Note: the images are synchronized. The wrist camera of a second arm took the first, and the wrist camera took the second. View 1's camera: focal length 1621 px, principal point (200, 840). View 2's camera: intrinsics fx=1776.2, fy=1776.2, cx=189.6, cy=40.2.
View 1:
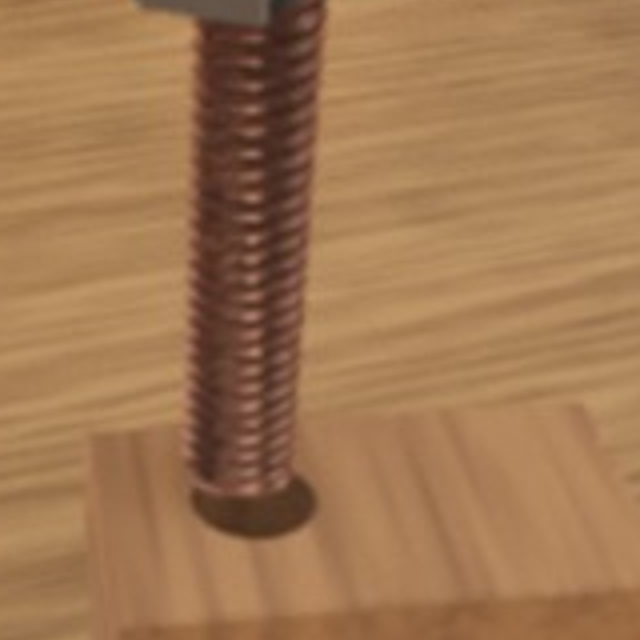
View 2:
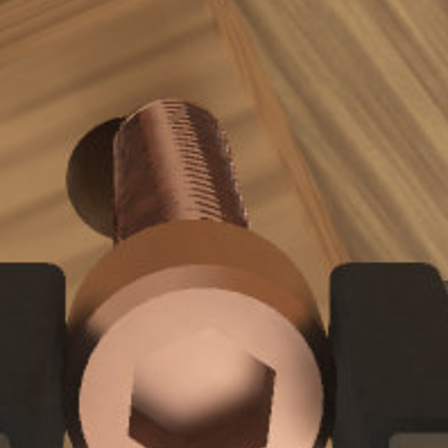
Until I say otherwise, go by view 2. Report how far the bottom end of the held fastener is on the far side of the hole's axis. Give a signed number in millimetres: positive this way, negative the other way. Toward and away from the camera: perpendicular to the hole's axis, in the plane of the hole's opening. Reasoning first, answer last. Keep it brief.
View 2: leading end at (171, 153), hole at (131, 179)
View 1: leading end at (237, 469), hole at (254, 500)
Let g be the gap along the axis, d the offset away from view 2's camera, and s the offset to the right in view 2
s ≈ 3.7 mm
In view 2 it looks -3.0 mm out along the axis: 0.3 g + 0.95 d - 0.03 s = -3.0
In view 1 it looks 3.0 mm out along the axis: 0.8 g - 0.17 d + 0.57 s = 3.0
Solving: g = 0.4 mm, d = -3.2 mm
Answer: -3.2
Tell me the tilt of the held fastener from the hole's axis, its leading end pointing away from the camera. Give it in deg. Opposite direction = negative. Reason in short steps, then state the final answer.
If it were straight, the held fastener would be seen about 17° from end-on
It's seen about 16° from end-on
Its rear end leans 17 - 16 = 1° toward the camera, so its leading end points away from the camera
Answer: 1
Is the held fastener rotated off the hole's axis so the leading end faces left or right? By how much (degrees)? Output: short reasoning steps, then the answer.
Leading end at (171, 153)
50 mm back along its center line: (194, 341)
If it were straight, that would be at (164, 350)
The difference has a component of 29.3 px right
At about 13.83 px/mm, that's 29.3 / 13.83 = 2.1 mm
Its rear end leans asin(2.1 / 50) = 2° that way, so its leading end points left
Answer: left, 2°
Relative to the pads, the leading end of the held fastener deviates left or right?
left
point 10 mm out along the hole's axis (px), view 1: (259, 417)
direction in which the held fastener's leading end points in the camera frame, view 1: [-0.03, 0.69, 0.72]
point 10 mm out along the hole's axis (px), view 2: (128, 211)
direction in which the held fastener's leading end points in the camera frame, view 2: [-0.04, -0.21, 0.98]
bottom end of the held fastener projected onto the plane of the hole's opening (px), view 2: (171, 152)
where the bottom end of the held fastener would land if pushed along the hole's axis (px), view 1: (236, 473)
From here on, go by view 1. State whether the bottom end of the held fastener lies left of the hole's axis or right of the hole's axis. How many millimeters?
left, 2.0 mm
